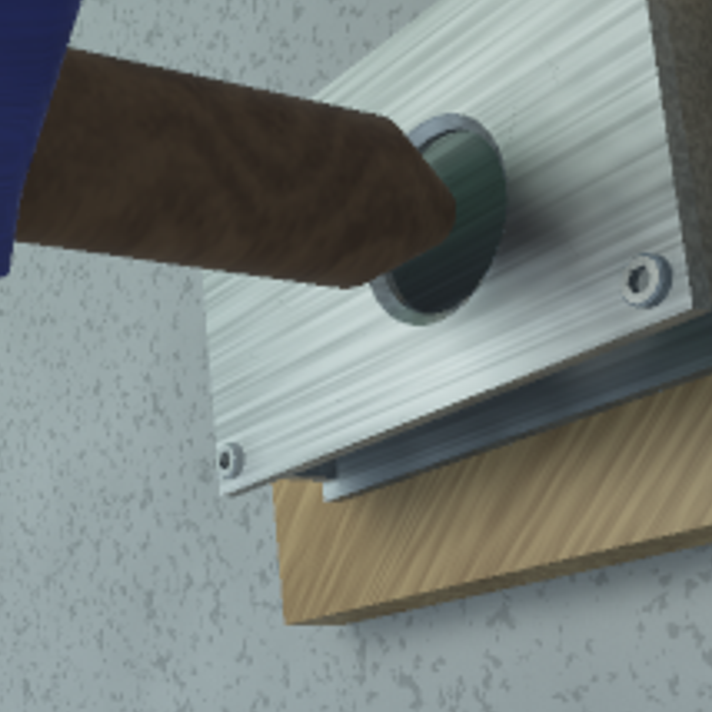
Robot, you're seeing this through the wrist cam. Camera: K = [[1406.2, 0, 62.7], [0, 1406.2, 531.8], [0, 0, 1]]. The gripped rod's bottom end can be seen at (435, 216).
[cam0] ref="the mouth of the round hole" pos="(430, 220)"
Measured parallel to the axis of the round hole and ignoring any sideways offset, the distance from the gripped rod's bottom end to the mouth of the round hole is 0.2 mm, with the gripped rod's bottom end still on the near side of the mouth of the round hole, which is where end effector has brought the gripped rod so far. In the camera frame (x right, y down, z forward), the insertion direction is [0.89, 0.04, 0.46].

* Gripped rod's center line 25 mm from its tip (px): (304, 193)
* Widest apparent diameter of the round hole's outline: 190 px
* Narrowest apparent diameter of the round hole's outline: 120 px
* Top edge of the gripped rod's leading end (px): (442, 187)
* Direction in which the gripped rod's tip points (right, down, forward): [0.89, 0.04, 0.46]
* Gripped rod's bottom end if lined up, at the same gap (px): (429, 220)
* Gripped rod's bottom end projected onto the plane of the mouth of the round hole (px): (436, 217)
